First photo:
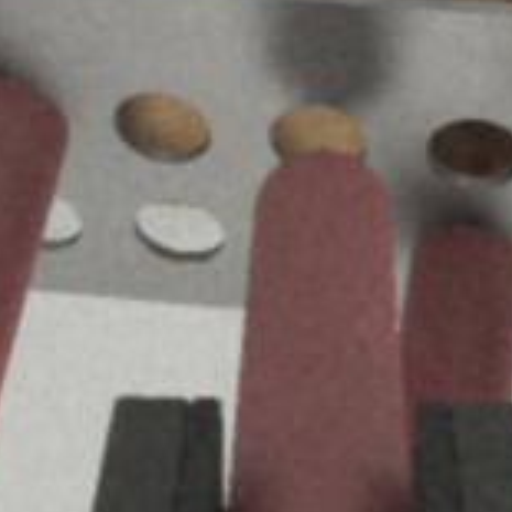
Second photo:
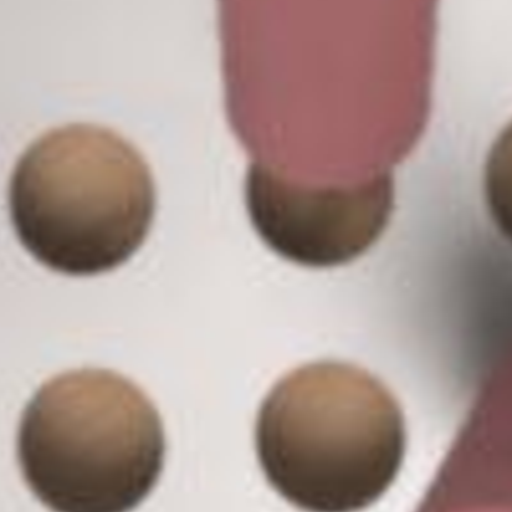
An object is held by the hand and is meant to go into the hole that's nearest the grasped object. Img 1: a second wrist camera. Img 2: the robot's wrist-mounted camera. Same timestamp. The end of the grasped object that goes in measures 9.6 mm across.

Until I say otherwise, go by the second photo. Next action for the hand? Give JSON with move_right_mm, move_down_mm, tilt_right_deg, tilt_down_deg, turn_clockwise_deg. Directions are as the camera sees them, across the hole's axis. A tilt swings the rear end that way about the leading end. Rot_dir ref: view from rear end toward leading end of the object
{"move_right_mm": -0.9, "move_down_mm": 0.2, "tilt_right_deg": -6, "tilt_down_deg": 27, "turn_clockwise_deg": 0}
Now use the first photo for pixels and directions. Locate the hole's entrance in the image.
(317, 142)
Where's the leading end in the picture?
(323, 154)
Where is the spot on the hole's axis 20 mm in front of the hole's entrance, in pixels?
(292, 280)
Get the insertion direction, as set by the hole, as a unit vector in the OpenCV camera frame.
[0.13, -0.87, 0.47]
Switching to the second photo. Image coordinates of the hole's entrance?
(318, 190)
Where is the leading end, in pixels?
(327, 190)
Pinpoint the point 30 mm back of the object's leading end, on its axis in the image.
(327, 12)
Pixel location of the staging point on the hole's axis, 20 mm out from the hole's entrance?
(280, 212)
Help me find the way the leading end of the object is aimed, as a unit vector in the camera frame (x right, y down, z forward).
[0.00, 0.55, 0.83]
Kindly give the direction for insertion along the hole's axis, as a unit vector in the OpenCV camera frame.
[0.13, 0.11, 0.99]
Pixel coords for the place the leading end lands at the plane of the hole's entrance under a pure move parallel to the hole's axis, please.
(330, 188)
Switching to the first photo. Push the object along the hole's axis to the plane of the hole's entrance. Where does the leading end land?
(325, 141)
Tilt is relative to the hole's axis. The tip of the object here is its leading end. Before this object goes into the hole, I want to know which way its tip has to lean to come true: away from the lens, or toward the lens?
Toward the lens
